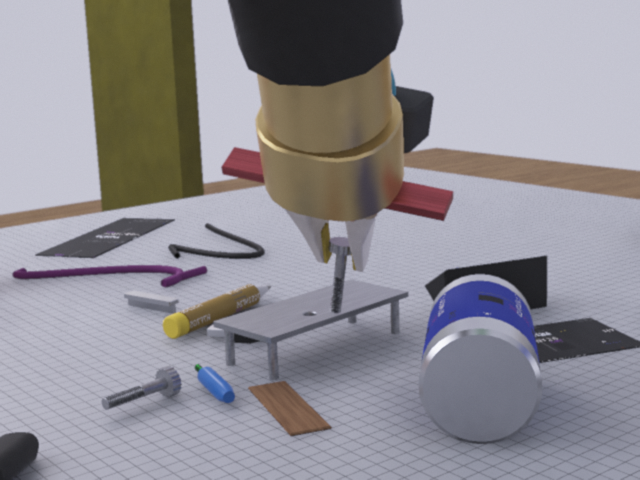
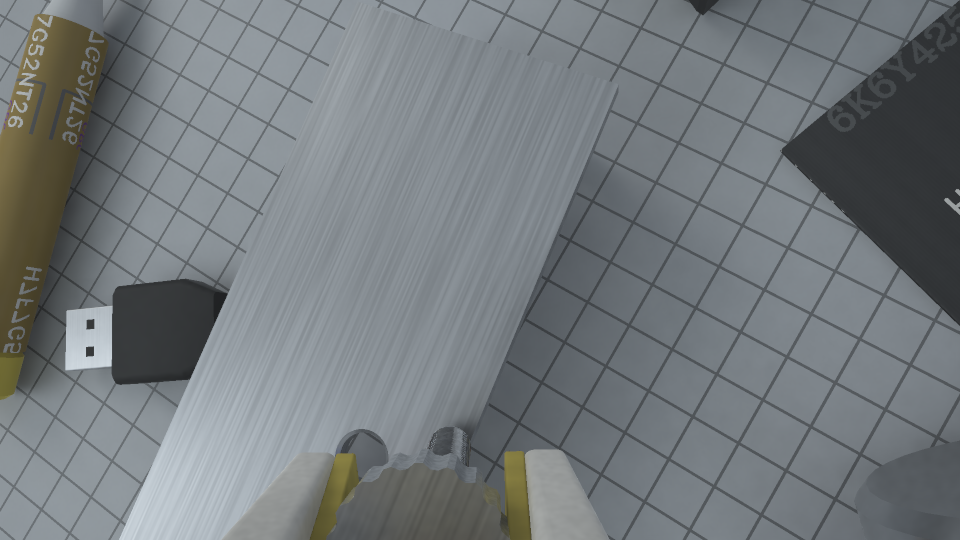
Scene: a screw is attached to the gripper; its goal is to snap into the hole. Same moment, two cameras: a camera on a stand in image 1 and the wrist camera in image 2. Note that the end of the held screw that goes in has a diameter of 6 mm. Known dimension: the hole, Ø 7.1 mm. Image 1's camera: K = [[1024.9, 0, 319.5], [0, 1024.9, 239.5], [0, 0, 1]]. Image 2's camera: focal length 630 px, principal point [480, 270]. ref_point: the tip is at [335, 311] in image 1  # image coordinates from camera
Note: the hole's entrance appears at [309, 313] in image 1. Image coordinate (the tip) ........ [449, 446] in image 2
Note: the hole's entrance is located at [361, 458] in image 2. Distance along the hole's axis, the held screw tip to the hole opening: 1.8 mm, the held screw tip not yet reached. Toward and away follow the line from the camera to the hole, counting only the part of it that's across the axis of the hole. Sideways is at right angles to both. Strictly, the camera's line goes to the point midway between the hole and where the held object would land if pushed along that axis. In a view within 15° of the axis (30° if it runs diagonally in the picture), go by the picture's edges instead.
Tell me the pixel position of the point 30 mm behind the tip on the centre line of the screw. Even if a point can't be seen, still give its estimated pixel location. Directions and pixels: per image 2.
[429, 518]
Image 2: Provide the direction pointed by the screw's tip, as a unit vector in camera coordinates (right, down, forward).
[0.02, 0.06, 1.00]
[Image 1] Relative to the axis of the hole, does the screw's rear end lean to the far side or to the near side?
near side
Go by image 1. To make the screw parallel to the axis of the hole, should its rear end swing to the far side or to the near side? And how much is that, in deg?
far side, 8°
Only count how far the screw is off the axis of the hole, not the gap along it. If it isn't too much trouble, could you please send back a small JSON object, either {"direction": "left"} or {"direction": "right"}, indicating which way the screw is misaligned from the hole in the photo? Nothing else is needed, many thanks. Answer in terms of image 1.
{"direction": "right"}
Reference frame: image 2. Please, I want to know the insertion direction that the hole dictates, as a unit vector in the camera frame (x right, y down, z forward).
[0.19, 0.13, 0.97]
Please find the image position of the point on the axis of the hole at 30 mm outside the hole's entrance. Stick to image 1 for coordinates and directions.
[307, 258]
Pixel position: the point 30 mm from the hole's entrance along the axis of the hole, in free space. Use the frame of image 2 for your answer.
[248, 505]
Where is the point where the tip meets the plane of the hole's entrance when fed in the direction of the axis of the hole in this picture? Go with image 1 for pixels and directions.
[335, 314]
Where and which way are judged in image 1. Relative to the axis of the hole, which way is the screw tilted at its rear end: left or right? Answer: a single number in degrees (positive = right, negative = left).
8
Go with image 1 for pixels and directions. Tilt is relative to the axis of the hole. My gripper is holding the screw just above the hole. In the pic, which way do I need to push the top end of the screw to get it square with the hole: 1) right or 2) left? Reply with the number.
2
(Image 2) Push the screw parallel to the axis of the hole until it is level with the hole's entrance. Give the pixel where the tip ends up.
[452, 444]
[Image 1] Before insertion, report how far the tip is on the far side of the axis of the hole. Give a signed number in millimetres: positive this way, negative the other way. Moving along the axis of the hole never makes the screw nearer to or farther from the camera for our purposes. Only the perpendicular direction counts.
-3.0
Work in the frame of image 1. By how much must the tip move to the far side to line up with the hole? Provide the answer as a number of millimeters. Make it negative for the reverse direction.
3.0
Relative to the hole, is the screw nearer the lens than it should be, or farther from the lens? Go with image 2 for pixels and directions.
Nearer
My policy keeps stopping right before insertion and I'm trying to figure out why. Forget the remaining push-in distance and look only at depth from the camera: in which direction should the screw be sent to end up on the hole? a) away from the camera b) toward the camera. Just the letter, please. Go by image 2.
a
